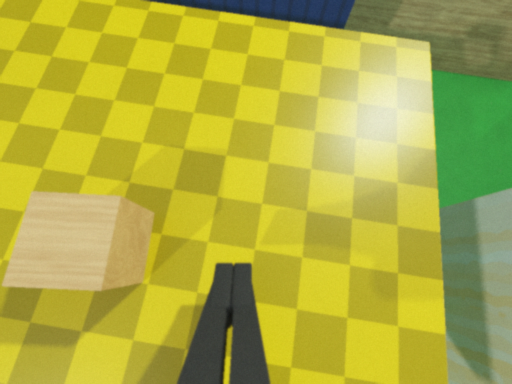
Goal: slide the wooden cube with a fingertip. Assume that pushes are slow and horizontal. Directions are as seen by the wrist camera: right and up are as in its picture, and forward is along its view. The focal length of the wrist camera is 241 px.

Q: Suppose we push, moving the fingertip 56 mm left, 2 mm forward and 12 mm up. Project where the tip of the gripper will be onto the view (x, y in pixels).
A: (117, 245)

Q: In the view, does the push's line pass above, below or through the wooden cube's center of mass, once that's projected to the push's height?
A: Through it

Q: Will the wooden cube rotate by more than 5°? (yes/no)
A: no

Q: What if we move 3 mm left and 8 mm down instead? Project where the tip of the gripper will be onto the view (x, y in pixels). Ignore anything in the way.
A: (226, 290)

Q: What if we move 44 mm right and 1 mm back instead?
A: (329, 273)

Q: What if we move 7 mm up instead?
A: (234, 257)
